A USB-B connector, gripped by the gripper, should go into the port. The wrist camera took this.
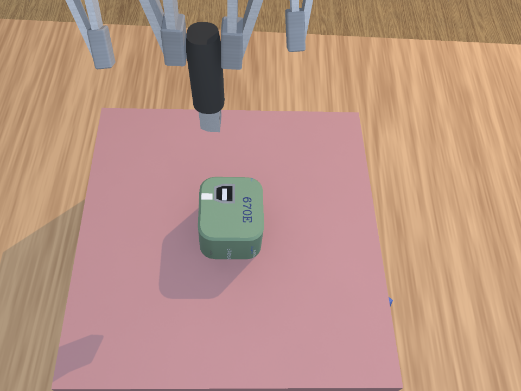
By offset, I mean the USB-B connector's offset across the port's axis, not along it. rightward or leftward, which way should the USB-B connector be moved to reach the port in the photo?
rightward

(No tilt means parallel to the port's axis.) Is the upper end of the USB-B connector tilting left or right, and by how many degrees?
Left, 2 degrees

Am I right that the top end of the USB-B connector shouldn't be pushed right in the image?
No

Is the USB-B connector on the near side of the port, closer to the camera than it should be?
Yes

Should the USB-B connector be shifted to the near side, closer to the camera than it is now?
No

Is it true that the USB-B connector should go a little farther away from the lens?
Yes
